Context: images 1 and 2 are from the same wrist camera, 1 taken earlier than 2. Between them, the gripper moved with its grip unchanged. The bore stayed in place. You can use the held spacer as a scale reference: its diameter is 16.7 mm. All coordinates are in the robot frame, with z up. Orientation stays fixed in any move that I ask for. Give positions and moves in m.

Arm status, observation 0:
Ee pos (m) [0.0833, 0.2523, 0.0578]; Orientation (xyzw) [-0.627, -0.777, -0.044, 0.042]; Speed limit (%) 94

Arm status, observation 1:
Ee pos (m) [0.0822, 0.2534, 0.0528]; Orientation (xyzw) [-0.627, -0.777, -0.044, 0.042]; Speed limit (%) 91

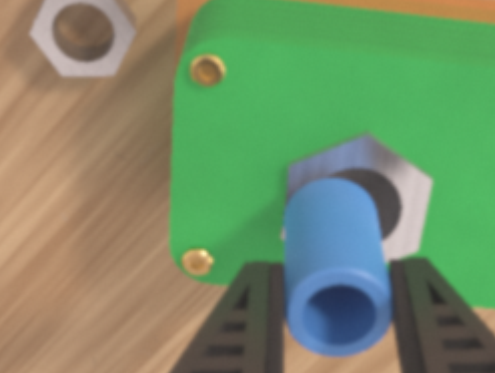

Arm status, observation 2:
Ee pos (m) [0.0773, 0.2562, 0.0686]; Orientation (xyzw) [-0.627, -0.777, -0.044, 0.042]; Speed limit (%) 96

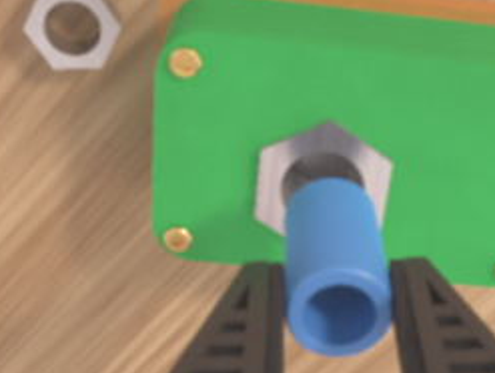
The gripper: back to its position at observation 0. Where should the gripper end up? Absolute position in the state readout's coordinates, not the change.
[0.0833, 0.2523, 0.0578]

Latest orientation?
[-0.627, -0.777, -0.044, 0.042]
